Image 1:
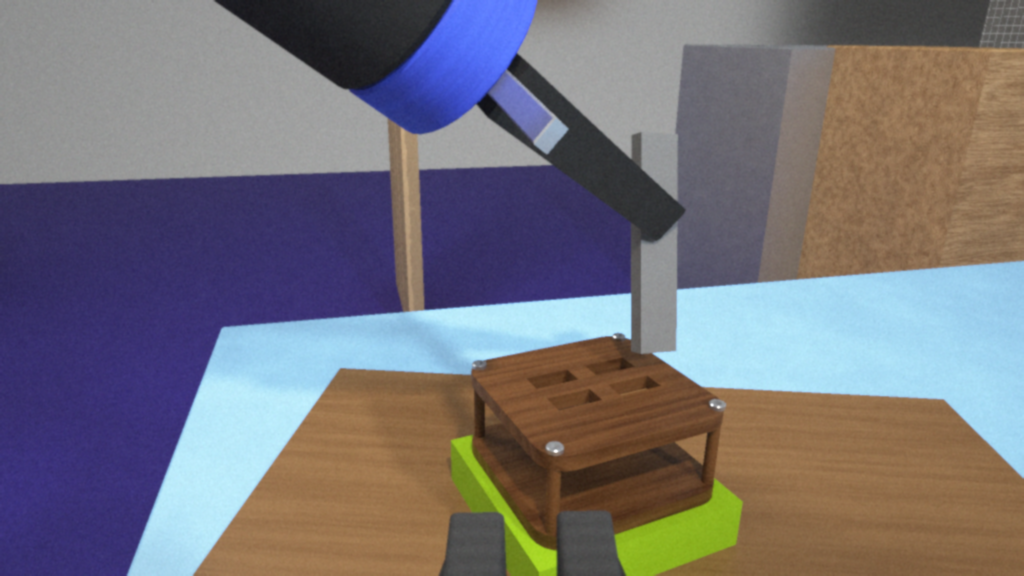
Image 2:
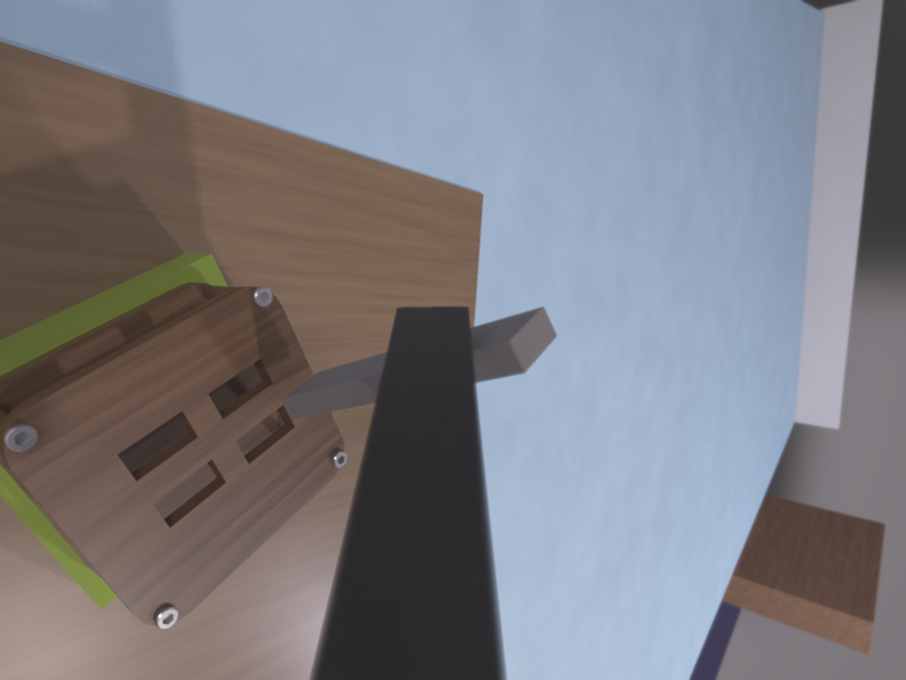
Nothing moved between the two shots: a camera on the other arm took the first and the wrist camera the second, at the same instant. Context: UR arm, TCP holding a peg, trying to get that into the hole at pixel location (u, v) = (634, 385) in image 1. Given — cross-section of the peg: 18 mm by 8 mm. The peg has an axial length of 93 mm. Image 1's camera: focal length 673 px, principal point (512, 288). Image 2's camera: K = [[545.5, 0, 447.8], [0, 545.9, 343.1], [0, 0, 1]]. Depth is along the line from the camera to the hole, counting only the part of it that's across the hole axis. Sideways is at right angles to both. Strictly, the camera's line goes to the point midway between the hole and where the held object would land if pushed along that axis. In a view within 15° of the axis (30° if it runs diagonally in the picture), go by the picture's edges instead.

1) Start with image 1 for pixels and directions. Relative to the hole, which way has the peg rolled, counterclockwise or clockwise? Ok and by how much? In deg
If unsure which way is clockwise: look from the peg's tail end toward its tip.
clockwise, 4 degrees

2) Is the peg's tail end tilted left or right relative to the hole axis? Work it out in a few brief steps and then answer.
Tip at (653, 351)
50 mm back along its center line: (654, 235)
If it were straight, that would be at (664, 240)
The difference has a component of 10.1 px left
At about 2.44 px/mm, that's 10.1 / 2.44 = 4.1 mm
Its tail end leans asin(4.1 / 50) = 5° that way, so its tip points right
Answer: left

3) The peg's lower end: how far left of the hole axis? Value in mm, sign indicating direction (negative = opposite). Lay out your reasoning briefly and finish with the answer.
Tip at (653, 351), hole at (634, 385)
Gap along the axis ≈ 9.4 mm
Pushed straight in, it lands at (651, 370)
Its miss has a component of 16.1 px right
Scale that way ≈ 2.37 px/mm
Offset = 16.1 / 2.37 = 6.8 mm
Answer: -6.8

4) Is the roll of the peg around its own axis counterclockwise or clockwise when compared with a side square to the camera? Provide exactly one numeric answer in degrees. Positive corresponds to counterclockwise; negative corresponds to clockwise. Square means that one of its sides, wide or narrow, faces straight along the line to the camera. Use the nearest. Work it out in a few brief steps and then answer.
Across its tip, its midline runs from (635, 352) to (671, 350)
Square to the camera, that would run from (632, 350) to (675, 351)
So it's rolled about 33° counterclockwise
Answer: 33

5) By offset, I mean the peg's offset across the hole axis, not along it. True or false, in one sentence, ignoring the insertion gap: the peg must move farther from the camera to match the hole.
False, it must not move farther from the camera.

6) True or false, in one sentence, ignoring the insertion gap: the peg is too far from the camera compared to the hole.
True, it is too far from the camera.

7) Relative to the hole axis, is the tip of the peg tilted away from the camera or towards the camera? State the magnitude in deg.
towards, 17 degrees

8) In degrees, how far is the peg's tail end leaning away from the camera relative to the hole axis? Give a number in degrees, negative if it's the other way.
17
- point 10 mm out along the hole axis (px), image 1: (636, 363)
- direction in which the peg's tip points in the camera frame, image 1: [0.01, 1.00, 0.05]
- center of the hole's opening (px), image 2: (266, 433)
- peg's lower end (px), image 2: (306, 394)
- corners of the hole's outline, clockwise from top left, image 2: (235, 441), (283, 404), (295, 427), (248, 464)
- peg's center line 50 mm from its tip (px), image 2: (405, 370)
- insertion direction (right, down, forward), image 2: [-0.77, -0.10, 0.63]
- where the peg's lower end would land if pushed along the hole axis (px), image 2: (290, 390)
